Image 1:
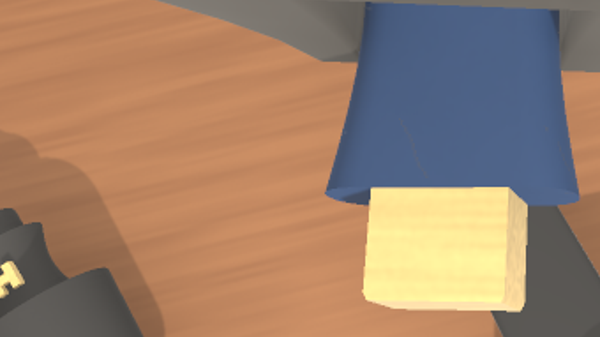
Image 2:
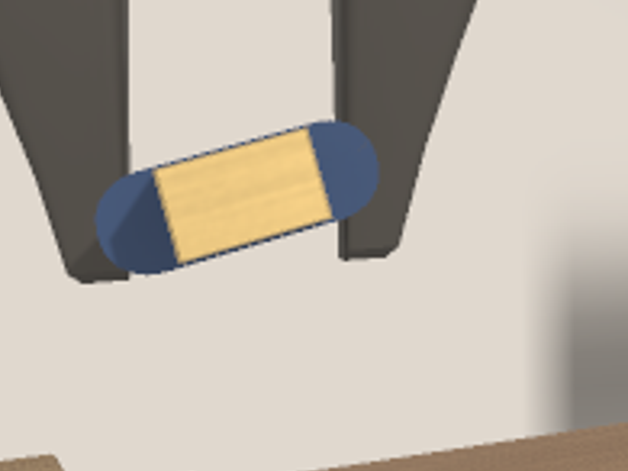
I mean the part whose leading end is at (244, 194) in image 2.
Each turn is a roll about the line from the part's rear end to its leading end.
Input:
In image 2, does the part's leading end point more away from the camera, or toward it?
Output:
toward
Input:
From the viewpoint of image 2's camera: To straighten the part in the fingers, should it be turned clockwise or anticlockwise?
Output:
clockwise
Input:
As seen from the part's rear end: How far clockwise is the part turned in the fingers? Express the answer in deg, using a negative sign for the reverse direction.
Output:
13
